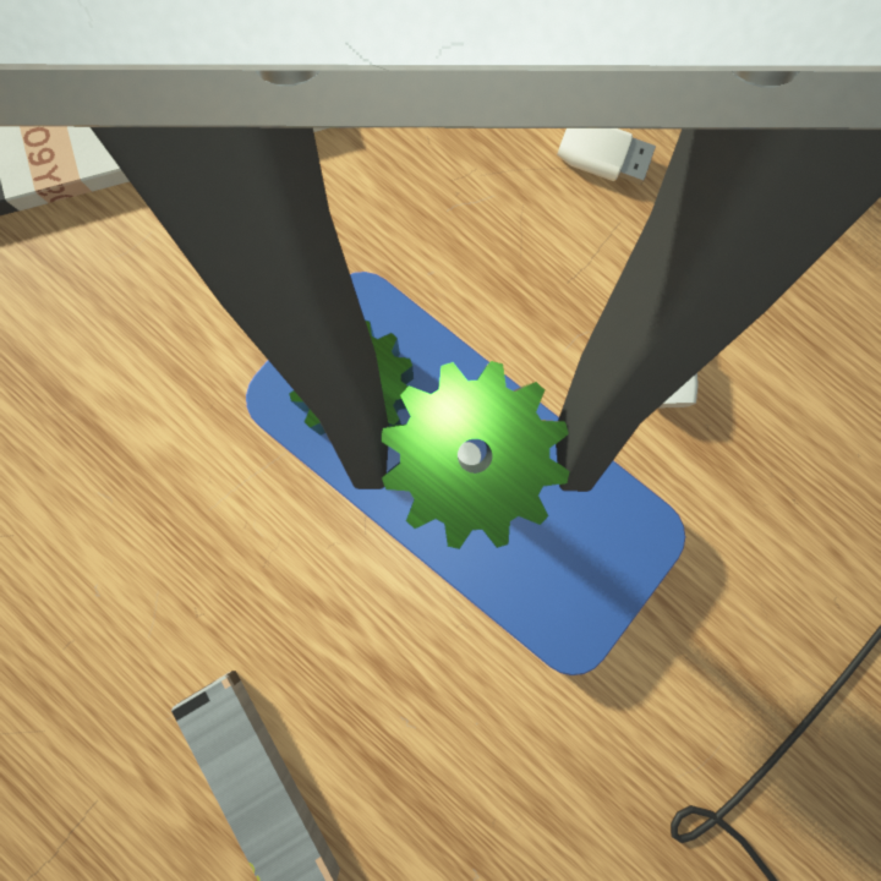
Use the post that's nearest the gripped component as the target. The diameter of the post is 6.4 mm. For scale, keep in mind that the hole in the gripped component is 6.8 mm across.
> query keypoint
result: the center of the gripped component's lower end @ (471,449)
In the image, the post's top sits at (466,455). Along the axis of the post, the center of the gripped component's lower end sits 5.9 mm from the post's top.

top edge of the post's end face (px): (466,442)
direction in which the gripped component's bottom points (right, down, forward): [0.01, -0.05, 1.00]
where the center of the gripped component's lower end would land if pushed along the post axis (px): (469,452)
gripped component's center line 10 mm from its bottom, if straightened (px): (475,444)

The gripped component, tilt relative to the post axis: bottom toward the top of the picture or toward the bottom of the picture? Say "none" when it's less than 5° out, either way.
up

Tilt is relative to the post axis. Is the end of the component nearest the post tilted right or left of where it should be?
right

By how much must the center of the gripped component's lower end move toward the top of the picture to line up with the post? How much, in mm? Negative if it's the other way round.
-1

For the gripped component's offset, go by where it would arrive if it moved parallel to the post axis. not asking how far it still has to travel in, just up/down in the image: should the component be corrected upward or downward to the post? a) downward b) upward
a
